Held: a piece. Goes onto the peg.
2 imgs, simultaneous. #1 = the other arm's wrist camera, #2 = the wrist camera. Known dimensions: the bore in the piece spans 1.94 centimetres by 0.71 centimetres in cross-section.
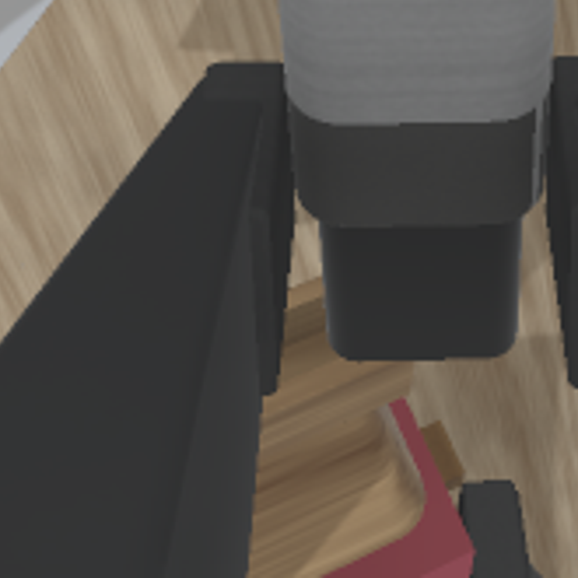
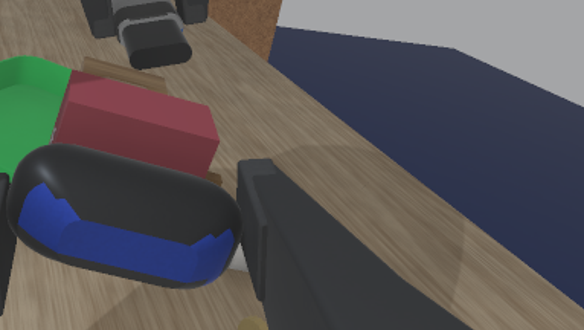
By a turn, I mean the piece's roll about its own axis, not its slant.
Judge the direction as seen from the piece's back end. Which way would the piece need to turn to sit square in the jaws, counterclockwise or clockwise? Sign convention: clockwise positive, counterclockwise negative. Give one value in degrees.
-20
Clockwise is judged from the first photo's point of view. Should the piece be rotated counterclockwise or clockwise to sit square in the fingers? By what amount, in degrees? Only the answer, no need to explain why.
Clockwise, 20°
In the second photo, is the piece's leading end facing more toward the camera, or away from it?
Away
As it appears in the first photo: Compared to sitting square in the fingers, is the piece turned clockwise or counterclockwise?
Counterclockwise
